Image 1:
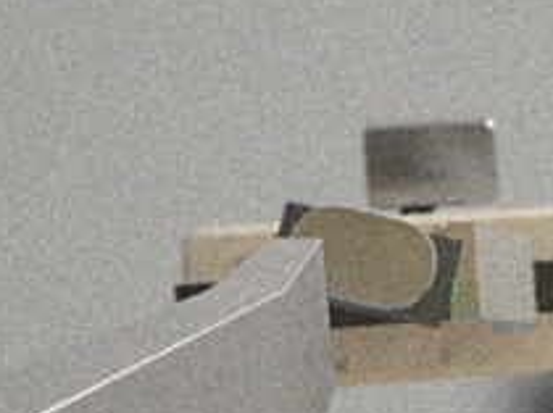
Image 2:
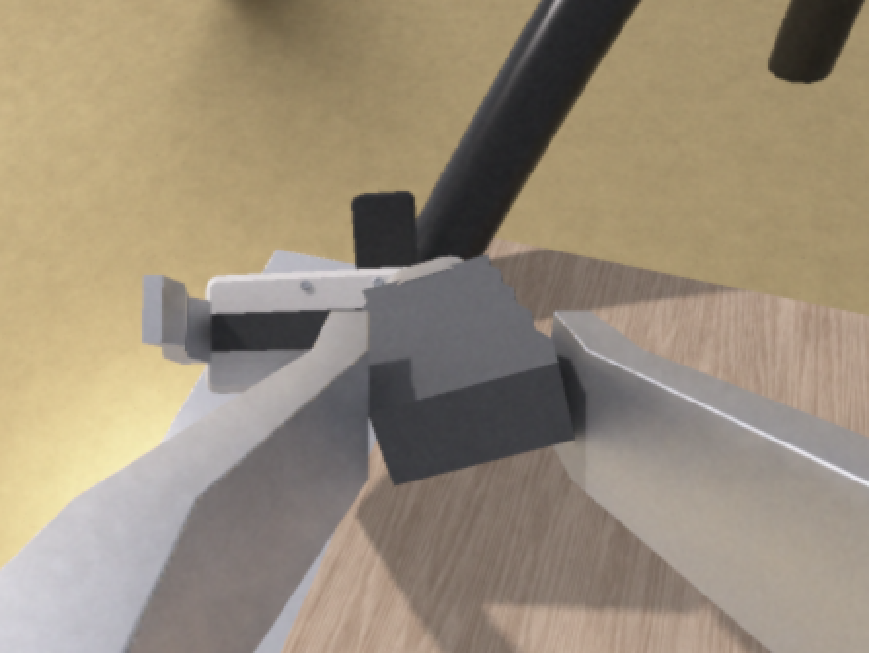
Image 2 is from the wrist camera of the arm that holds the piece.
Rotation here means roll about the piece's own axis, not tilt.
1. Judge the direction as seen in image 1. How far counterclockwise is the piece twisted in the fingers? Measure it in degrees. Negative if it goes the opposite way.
-17
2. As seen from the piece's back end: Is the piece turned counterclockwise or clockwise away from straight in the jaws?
counterclockwise
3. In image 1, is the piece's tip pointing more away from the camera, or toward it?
toward
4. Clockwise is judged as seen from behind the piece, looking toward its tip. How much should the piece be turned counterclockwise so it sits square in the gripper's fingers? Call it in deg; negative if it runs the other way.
-17
